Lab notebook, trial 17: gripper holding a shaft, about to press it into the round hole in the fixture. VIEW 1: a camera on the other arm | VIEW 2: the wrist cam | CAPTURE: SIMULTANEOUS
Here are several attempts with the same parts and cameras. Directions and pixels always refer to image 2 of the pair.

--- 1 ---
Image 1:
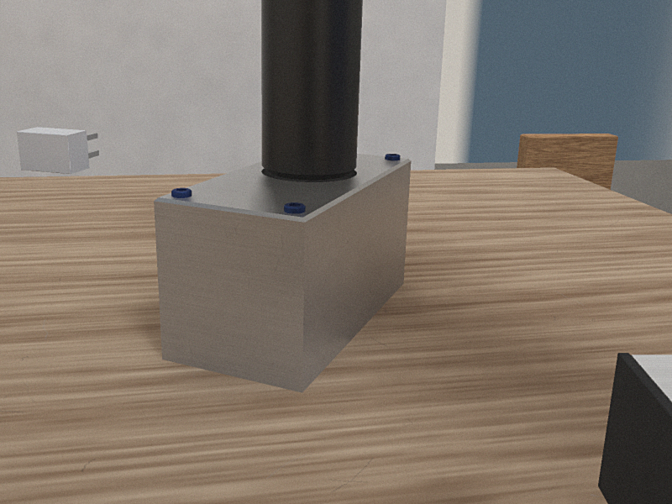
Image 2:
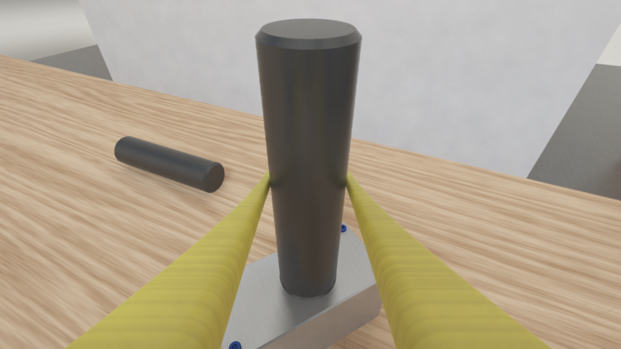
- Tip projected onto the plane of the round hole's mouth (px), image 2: [307, 273]
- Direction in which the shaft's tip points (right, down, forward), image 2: [0.00, 0.78, 0.63]

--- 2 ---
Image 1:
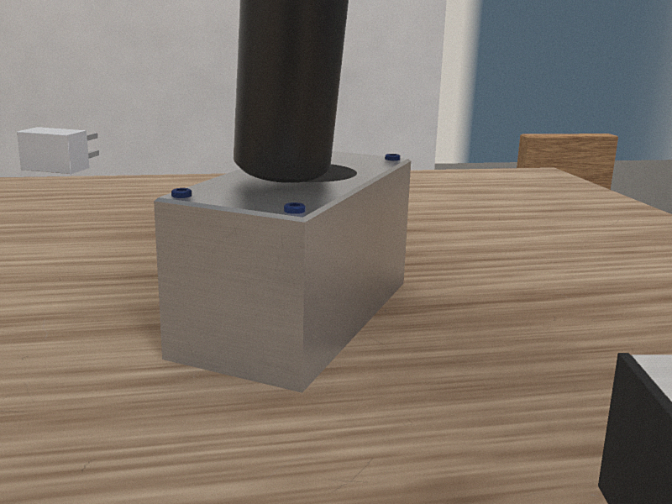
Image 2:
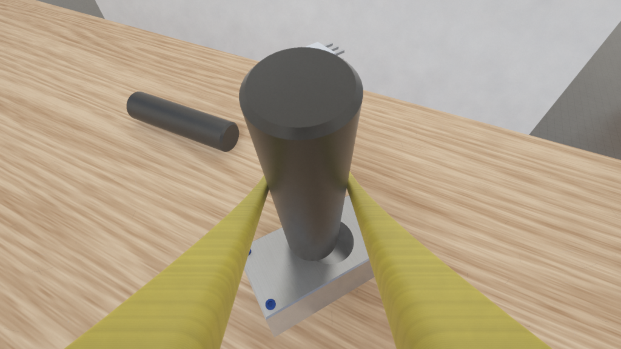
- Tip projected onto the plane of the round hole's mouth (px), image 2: [312, 238]
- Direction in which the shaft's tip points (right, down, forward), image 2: [0.04, 0.48, 0.88]

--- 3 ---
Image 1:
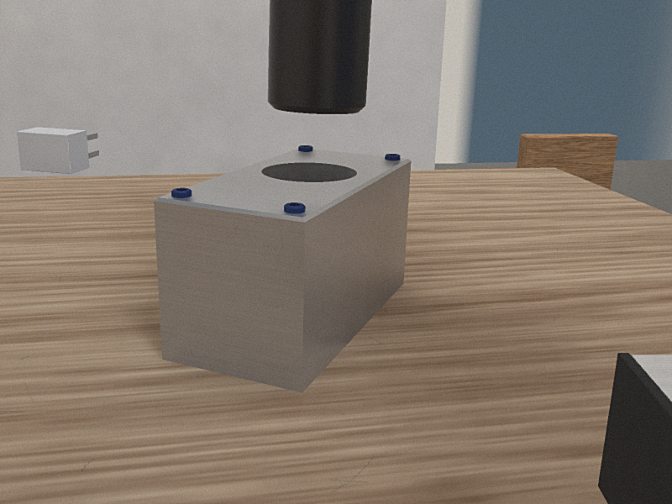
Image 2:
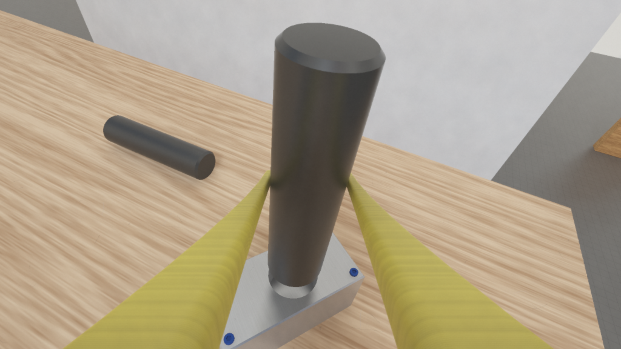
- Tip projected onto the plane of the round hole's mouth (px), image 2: [293, 278]
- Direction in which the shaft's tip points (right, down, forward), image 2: [-0.11, 0.70, 0.71]

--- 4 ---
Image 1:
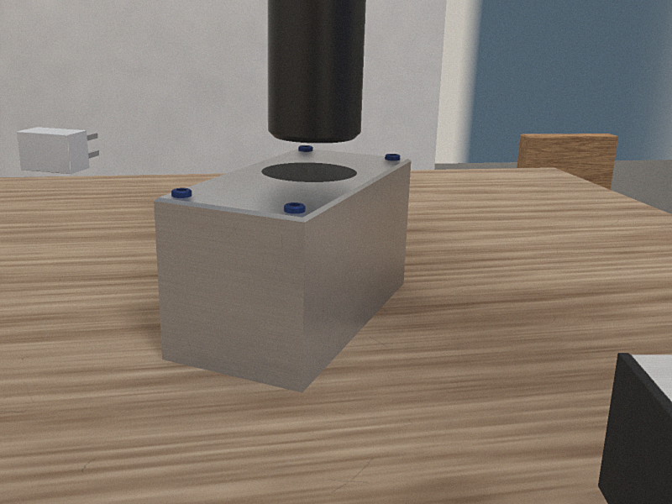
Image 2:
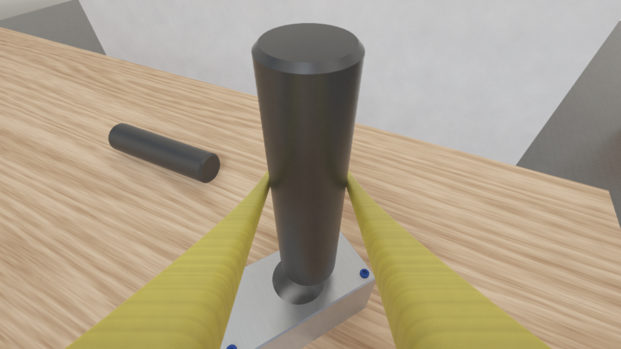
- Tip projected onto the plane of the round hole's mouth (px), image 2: [308, 269]
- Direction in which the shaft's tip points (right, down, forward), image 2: [0.00, 0.69, 0.72]

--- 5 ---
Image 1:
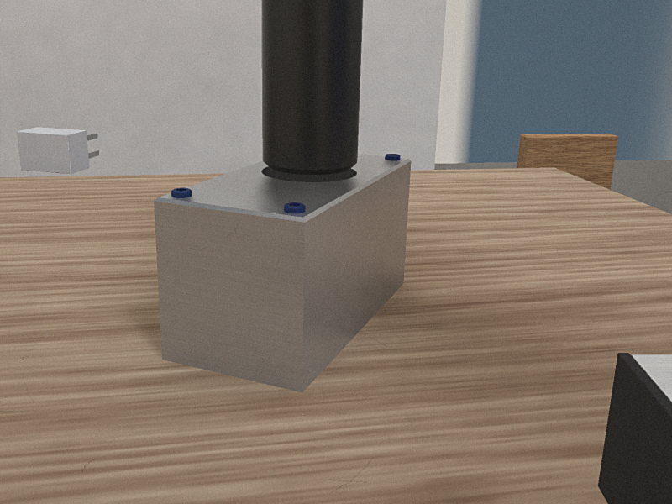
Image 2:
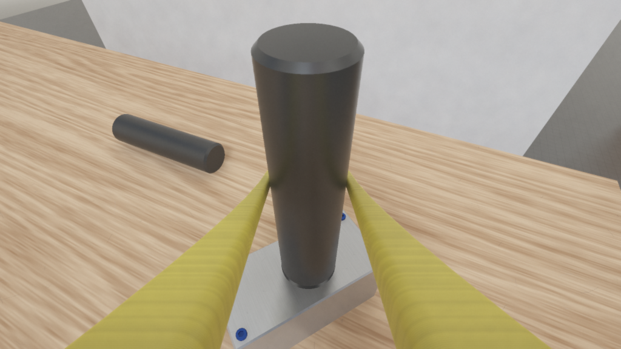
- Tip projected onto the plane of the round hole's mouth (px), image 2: [308, 262]
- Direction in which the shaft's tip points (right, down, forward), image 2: [0.00, 0.69, 0.72]
